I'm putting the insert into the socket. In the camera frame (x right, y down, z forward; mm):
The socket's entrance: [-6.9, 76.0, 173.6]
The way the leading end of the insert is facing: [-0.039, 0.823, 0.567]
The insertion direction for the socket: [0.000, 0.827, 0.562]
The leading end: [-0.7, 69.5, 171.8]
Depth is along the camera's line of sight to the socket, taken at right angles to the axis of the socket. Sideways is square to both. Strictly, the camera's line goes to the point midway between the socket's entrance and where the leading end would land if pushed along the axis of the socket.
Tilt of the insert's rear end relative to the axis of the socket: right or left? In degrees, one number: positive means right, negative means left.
+2.3
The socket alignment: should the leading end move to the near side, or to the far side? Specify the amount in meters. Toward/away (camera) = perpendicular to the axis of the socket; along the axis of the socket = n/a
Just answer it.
0.0019 m to the near side
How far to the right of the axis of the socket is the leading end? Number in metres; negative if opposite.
+0.0063
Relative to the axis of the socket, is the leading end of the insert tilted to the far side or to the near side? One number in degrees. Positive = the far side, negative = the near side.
+0.5
